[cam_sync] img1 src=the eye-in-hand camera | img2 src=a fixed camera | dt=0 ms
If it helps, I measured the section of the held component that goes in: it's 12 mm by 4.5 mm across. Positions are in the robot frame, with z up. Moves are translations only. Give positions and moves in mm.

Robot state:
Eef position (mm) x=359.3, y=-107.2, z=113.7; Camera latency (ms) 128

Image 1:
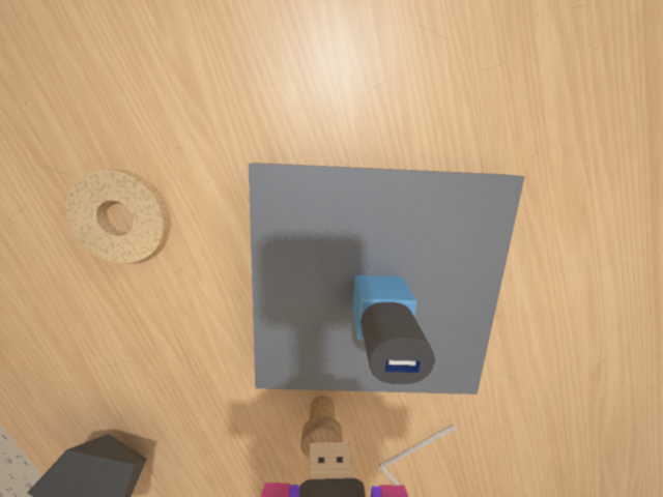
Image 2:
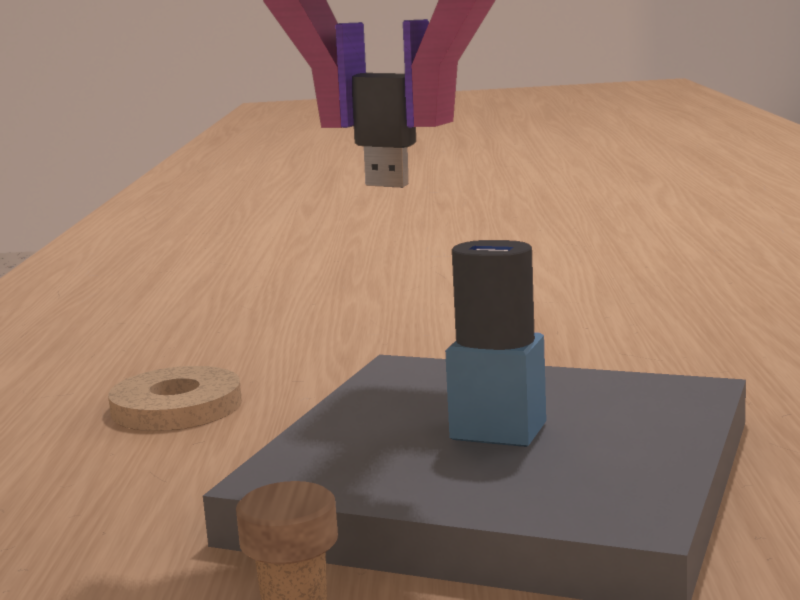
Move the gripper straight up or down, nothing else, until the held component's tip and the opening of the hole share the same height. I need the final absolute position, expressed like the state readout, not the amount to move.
x=359.3, y=-107.2, z=92.5

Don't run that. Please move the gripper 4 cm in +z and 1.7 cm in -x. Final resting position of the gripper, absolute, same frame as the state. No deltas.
x=342.3, y=-107.2, z=153.7
